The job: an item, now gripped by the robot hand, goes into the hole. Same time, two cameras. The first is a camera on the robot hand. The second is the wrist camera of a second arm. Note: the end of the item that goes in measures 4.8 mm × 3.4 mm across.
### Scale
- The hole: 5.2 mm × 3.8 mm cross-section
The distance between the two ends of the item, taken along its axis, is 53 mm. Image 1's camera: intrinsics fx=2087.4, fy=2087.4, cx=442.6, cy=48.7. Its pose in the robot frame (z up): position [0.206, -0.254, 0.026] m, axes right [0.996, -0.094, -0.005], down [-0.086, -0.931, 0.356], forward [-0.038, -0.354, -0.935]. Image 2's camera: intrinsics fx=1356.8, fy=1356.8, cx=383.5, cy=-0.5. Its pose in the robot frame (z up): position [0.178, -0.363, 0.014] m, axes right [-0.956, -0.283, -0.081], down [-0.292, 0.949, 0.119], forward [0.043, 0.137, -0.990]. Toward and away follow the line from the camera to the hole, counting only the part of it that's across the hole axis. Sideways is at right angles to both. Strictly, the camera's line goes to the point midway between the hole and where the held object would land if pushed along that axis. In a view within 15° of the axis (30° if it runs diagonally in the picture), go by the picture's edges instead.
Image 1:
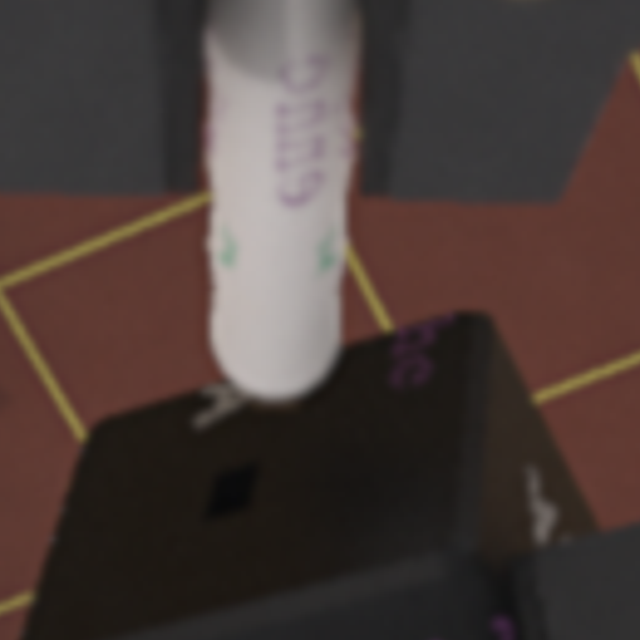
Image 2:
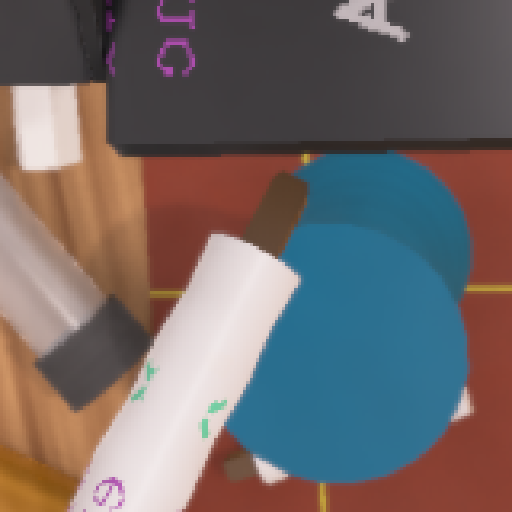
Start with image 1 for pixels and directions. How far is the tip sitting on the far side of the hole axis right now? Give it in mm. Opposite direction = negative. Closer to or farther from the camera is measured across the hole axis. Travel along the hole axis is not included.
2.3
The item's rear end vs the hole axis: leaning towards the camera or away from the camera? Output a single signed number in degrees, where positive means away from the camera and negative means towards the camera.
-31
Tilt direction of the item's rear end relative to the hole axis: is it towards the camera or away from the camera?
Towards
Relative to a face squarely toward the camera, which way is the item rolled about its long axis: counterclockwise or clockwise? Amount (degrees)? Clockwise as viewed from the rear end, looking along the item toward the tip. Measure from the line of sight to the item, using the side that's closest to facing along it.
Hard to tell from this view: probably between 9° clockwise and 21° counterclockwise. A closer look or another angle would help.
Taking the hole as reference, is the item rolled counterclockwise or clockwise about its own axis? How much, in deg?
Unclear from this view: somewhere between 11° clockwise and 19° counterclockwise. A closer look or another angle would help.
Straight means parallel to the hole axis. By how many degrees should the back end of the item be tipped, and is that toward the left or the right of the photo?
15°, toward the left.
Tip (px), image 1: (274, 385)
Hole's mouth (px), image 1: (231, 491)
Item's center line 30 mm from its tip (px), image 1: (281, 122)
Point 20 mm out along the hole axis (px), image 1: (99, 277)
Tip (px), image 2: (295, 181)
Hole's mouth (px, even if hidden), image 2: (346, 139)
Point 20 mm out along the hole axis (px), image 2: (349, 370)
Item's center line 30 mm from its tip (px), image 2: (130, 498)
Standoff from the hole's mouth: 4.2 mm
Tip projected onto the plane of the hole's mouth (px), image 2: (294, 135)
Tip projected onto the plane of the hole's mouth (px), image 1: (299, 427)
